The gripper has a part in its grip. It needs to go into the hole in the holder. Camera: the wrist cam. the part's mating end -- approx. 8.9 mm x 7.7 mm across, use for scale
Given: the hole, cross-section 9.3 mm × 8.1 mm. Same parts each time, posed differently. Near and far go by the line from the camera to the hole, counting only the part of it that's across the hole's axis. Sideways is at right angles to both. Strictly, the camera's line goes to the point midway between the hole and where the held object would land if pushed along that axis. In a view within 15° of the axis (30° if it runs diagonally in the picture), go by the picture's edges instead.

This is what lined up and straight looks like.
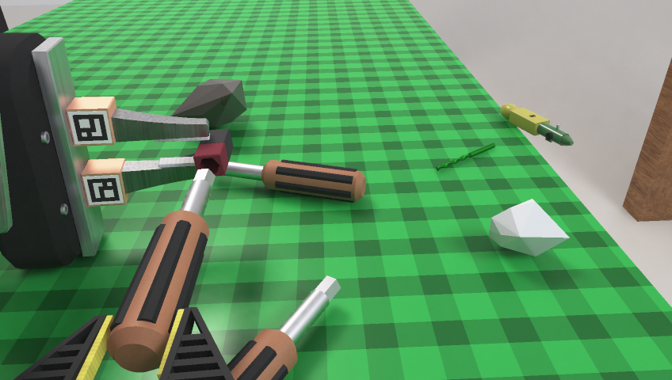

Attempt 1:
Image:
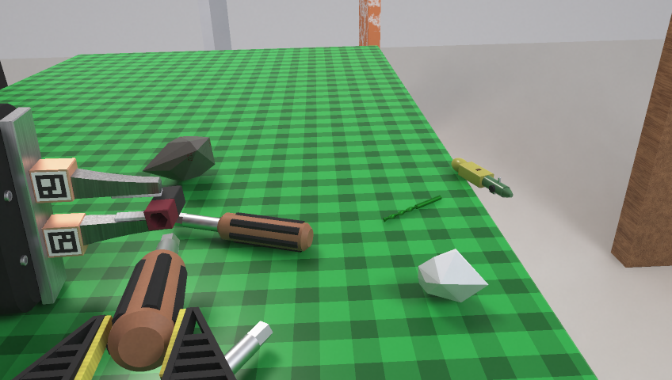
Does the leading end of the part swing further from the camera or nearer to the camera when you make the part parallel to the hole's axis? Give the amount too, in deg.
Nearer, 19 deg
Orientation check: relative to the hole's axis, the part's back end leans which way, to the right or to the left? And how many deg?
Right, 3 deg
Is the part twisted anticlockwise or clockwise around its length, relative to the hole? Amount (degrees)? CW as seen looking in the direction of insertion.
0 deg
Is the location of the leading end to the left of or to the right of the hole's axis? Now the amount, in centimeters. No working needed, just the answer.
Right, 0.91 cm
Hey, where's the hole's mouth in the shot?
[158, 220]
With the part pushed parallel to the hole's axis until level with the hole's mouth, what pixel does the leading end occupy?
[183, 214]
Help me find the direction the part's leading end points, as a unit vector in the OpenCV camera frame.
[-0.25, -0.16, 0.96]

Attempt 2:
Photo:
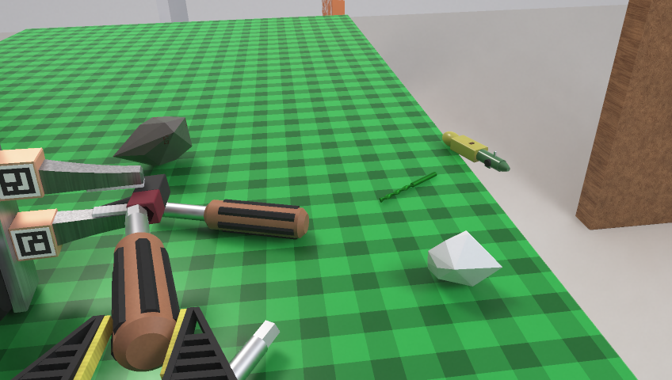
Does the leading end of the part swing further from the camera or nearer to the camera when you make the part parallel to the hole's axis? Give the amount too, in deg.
Nearer, 14 deg
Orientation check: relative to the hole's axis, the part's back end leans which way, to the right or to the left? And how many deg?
Right, 10 deg
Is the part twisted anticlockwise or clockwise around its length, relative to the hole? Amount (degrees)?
Anticlockwise, 4 deg
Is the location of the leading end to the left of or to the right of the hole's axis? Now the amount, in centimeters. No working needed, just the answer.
Left, 0.30 cm
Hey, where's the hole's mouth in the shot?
[143, 214]
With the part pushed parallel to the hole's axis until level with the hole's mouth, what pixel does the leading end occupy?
[138, 208]
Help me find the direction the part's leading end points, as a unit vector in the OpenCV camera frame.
[-0.39, -0.32, 0.87]

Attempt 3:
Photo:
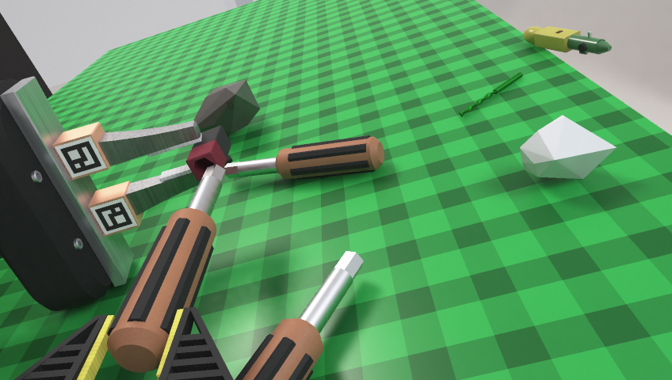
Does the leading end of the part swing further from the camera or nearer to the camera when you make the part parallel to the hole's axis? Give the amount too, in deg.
Further, 2 deg
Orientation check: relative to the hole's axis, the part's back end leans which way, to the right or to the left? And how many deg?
Left, 2 deg
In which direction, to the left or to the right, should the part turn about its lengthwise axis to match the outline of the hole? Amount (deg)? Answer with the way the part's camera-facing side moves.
Right, 2 deg
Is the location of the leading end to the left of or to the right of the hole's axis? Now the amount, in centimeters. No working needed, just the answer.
Right, 0.55 cm
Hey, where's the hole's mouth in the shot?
[204, 167]
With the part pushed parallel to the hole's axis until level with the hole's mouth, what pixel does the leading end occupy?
[216, 171]
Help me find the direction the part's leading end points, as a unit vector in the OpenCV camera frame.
[0.02, -0.52, 0.85]
